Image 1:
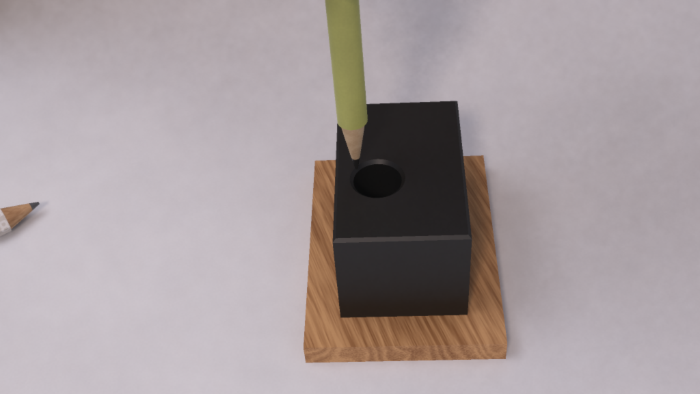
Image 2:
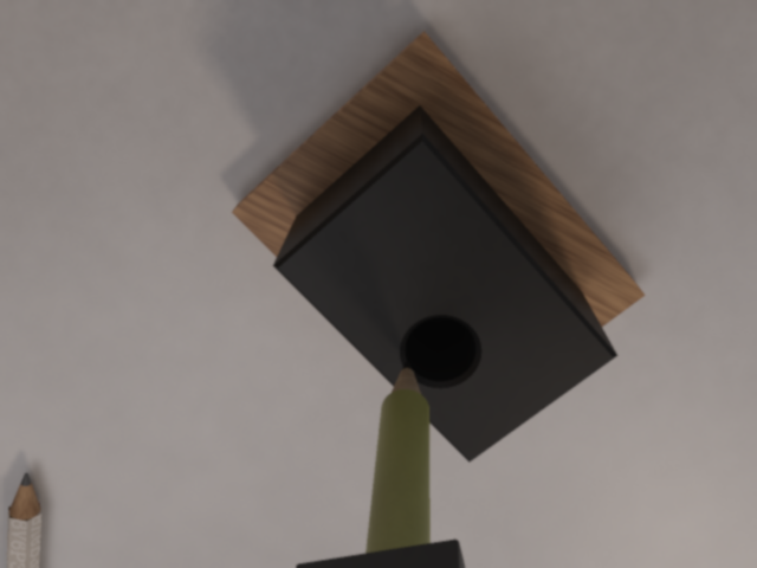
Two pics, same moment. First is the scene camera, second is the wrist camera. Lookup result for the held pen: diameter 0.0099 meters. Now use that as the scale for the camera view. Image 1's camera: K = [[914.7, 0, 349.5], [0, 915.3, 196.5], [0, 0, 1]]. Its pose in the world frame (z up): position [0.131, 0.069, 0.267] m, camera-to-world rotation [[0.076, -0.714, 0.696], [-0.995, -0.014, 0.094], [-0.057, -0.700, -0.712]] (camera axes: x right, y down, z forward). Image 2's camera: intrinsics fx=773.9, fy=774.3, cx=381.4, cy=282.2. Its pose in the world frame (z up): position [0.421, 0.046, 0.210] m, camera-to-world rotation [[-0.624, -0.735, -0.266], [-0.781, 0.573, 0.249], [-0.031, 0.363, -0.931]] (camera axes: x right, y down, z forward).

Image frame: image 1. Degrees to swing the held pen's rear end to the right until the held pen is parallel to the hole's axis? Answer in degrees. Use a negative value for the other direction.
1

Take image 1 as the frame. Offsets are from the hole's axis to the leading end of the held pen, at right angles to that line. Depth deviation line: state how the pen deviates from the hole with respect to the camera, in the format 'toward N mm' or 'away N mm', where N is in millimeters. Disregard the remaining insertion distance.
away 3.8 mm

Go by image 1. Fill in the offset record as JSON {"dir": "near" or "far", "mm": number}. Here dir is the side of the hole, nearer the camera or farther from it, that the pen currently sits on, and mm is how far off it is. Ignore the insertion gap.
{"dir": "far", "mm": 3.8}

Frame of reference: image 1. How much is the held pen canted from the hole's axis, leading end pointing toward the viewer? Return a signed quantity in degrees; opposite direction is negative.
1

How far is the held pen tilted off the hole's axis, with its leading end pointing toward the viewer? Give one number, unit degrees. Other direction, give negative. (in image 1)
1
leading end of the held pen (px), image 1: (356, 168)
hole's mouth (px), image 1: (377, 178)
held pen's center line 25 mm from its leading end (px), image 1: (351, 111)
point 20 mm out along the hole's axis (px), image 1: (375, 134)
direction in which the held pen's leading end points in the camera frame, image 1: [0.07, 0.71, 0.70]
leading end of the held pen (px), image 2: (407, 363)
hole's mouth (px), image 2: (440, 352)
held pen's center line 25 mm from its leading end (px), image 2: (404, 420)
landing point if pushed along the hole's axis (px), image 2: (407, 360)
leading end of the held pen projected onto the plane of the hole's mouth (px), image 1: (356, 171)

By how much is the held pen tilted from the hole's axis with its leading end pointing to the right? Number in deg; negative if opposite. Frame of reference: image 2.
1
